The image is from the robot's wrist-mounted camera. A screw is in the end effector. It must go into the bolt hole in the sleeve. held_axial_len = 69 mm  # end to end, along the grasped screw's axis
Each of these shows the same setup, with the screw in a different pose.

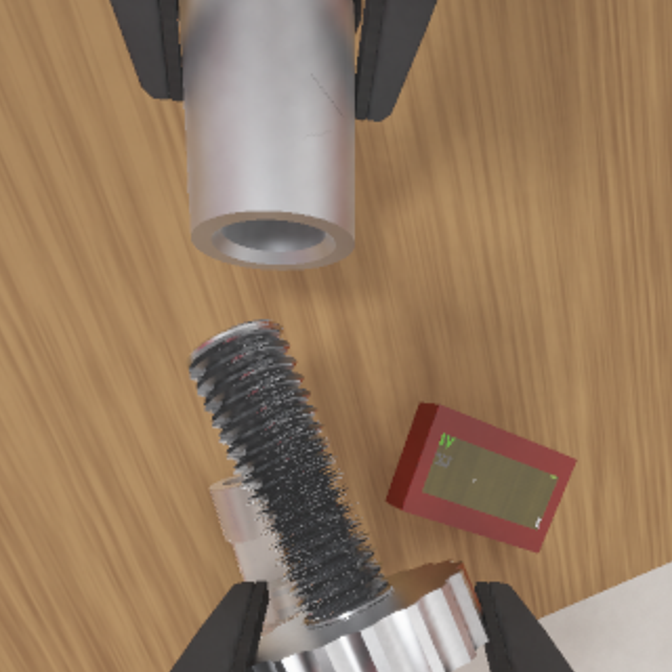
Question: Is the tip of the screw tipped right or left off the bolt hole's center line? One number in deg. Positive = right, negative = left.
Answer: -22

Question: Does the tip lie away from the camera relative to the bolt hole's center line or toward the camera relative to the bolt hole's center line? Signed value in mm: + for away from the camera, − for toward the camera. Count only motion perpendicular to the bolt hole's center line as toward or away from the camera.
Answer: -9.5

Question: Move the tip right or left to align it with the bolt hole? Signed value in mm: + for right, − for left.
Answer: 8.5

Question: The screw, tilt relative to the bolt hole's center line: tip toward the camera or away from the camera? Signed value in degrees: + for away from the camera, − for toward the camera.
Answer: 7
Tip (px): (232, 344)

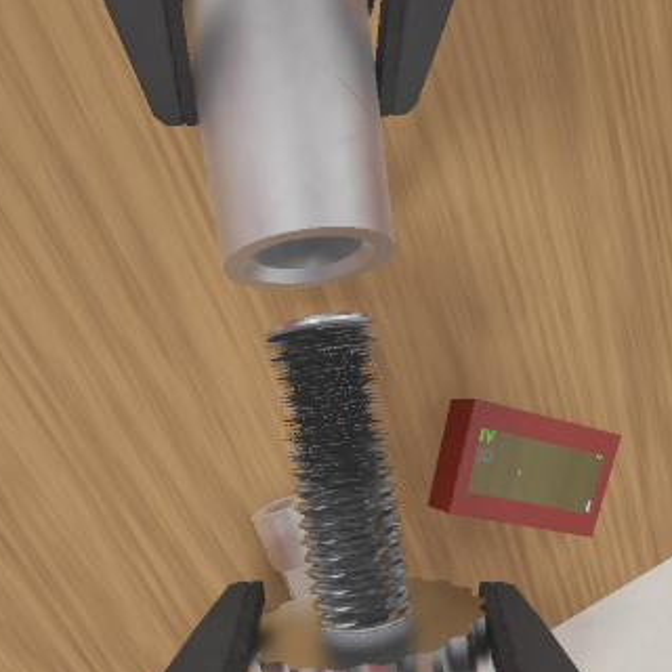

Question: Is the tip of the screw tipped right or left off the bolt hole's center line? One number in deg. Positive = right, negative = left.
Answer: -1

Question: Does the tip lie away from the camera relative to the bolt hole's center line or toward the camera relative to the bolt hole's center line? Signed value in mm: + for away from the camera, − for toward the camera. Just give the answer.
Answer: -10.4

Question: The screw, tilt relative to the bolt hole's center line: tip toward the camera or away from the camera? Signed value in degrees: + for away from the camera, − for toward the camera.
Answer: -6
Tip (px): (318, 322)

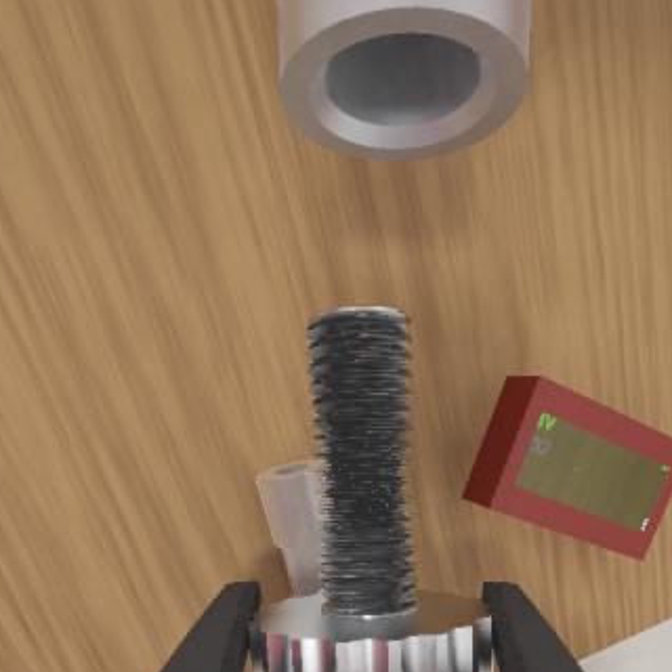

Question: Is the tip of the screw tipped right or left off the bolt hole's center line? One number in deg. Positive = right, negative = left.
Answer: -2

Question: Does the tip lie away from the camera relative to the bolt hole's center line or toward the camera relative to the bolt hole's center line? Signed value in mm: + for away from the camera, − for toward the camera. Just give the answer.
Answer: 27.8

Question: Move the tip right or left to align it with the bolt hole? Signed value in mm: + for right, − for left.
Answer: 6.6

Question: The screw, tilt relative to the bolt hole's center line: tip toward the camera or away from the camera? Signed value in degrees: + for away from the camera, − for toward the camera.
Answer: 1
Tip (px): (357, 318)
